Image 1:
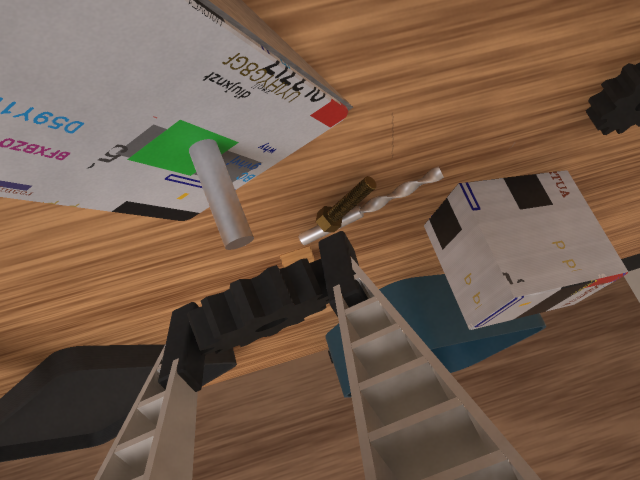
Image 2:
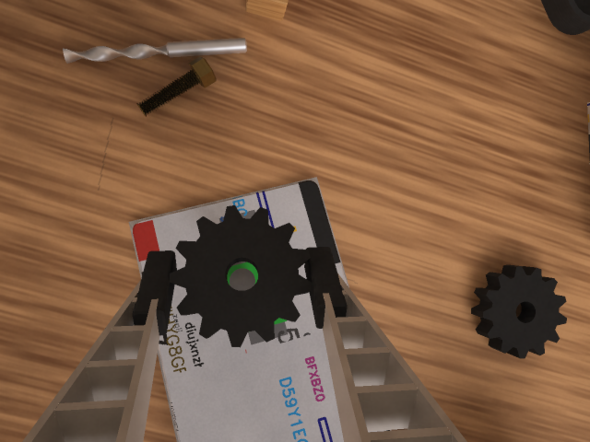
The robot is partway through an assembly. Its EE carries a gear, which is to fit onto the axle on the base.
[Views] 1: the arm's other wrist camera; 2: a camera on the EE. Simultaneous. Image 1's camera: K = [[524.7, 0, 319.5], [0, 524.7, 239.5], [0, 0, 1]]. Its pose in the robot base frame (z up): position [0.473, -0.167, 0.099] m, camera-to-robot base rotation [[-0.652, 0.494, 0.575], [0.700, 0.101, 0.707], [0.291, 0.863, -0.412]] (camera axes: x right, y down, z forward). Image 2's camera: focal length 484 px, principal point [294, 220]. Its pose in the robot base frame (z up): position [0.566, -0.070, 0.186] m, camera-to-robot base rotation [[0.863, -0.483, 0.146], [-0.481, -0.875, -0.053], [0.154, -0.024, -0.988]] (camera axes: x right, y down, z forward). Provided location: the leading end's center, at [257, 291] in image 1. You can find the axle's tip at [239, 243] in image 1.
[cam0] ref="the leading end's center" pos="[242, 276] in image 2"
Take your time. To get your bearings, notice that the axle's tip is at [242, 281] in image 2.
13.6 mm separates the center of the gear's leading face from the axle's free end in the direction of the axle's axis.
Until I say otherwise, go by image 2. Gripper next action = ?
It's lined up and straight, so slide it straight on.
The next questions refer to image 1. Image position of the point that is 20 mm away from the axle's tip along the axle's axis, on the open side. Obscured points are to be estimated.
[267, 314]
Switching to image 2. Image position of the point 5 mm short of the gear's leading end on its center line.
[242, 275]
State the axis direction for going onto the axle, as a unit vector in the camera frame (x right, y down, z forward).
[-0.11, 0.21, 0.97]
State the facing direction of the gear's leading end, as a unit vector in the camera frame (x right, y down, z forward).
[-0.09, 0.20, 0.98]
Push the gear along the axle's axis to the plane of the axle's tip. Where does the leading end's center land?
[242, 281]
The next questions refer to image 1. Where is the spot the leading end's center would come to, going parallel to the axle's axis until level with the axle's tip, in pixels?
[239, 243]
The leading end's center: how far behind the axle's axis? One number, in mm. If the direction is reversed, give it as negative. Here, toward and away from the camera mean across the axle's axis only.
0
